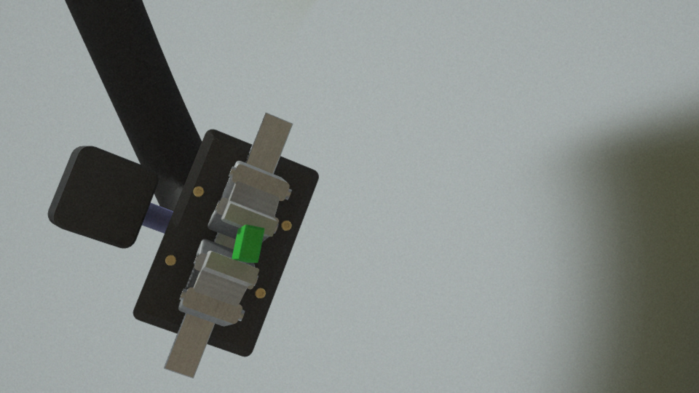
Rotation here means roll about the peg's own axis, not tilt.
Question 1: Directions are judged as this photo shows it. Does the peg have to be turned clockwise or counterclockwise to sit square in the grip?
clockwise

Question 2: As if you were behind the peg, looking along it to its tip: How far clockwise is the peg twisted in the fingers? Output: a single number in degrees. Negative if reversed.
+9

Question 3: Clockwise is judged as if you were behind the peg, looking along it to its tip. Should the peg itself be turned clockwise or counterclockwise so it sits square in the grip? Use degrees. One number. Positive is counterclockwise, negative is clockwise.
+9
